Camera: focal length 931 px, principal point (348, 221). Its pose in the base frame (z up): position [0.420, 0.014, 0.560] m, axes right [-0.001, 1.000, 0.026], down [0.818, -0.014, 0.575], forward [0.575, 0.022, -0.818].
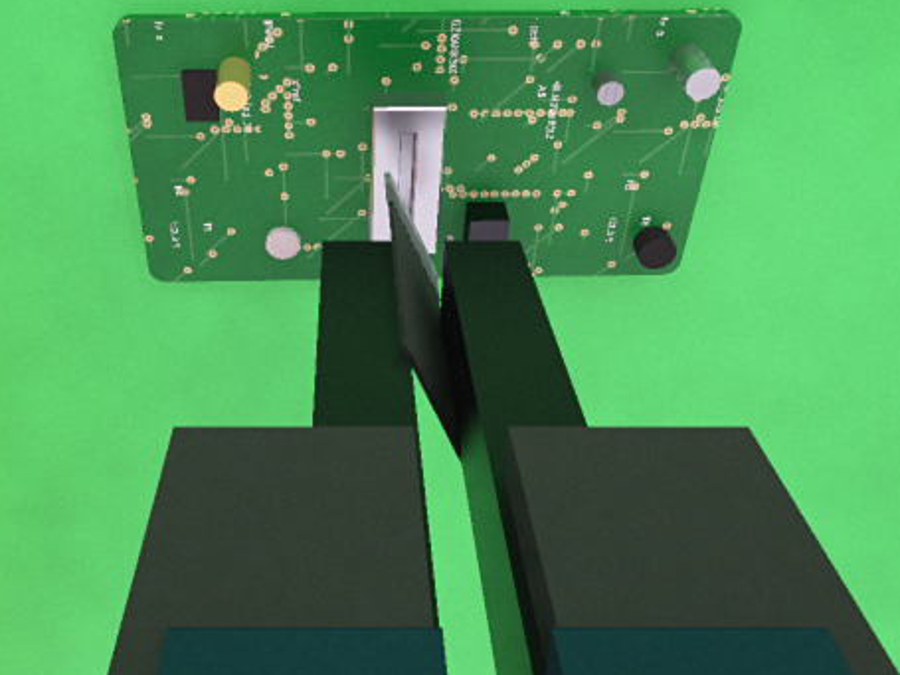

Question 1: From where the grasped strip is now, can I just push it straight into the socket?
No. Tilt the grasped strip's tail end 9.4° away from the viewer, pivoting on its tip. Twist it 24.5° clockwise, as seen from its tail end. Then slide it straight in.

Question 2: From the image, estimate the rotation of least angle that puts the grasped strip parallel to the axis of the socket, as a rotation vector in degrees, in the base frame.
[-1, 9, 0]

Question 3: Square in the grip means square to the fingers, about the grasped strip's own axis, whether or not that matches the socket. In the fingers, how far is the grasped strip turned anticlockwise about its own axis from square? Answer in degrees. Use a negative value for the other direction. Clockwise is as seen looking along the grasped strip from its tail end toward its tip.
24.5

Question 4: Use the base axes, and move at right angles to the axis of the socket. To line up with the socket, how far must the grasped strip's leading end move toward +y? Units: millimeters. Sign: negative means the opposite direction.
0

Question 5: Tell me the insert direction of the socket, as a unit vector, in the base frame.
[0.00, 0.00, -1.00]

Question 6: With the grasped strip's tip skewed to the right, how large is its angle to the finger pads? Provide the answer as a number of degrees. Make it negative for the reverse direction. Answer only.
0.0
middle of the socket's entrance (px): (406, 186)
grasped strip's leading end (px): (410, 221)
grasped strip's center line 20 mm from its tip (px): (419, 289)
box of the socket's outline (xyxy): [397, 134, 416, 234]
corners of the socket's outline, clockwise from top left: (401, 134), (416, 134), (411, 234), (397, 234)
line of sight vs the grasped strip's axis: 26.0°
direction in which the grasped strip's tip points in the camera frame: [0.00, -0.43, 0.90]
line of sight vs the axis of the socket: 33.3°
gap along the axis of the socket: 10 mm
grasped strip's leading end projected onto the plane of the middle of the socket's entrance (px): (405, 186)
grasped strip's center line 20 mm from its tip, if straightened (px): (422, 310)
